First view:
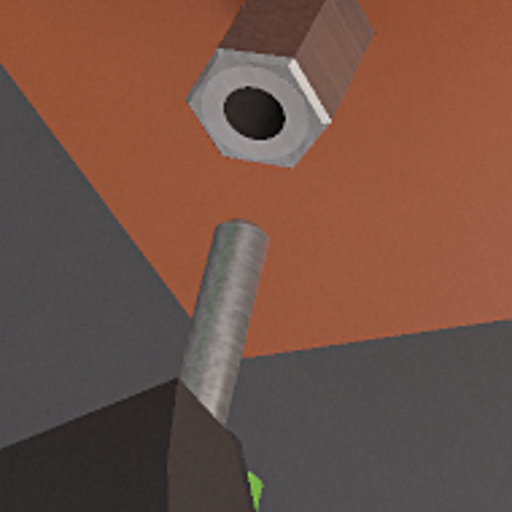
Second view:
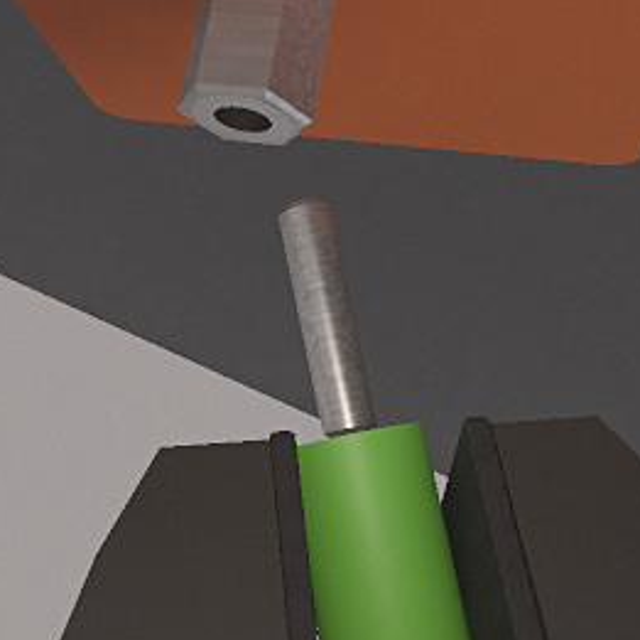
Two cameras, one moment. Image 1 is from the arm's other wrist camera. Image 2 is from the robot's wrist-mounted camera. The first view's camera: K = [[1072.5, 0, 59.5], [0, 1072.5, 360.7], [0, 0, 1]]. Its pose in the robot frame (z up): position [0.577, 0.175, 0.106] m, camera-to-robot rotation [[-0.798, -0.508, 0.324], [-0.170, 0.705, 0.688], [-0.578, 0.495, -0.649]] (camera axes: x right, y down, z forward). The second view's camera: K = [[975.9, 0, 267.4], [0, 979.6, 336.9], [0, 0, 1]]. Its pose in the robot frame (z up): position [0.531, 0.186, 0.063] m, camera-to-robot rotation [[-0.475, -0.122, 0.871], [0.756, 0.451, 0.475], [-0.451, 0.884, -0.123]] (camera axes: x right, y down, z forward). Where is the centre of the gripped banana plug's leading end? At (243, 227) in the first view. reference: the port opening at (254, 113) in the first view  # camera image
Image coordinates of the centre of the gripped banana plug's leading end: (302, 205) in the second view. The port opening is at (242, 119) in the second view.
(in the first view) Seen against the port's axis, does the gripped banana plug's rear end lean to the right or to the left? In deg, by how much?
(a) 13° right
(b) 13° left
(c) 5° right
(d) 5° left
a
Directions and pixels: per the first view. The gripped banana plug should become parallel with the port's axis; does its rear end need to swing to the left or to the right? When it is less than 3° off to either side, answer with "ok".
Left
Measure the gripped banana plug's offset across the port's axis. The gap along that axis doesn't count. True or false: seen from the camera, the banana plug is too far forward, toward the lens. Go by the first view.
False
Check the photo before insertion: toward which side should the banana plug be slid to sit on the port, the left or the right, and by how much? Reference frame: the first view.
The left, 3.2 mm
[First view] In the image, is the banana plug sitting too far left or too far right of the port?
Right
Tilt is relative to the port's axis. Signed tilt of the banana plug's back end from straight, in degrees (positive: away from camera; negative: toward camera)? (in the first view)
+18°
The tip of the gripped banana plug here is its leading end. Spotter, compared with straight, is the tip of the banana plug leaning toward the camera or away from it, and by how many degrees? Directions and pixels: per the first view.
Toward the camera, 18°
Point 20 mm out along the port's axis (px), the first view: (145, 309)
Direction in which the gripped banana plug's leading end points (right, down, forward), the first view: [0.27, -0.93, 0.27]
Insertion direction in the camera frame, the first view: [0.43, -0.72, 0.54]
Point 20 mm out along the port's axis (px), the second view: (192, 372)
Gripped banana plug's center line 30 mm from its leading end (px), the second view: (386, 601)
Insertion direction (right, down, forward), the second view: [0.18, -0.97, 0.19]
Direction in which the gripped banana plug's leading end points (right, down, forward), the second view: [-0.20, -0.97, 0.15]
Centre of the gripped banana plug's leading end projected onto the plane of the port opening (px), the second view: (314, 136)
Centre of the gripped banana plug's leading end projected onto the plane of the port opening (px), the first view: (269, 177)
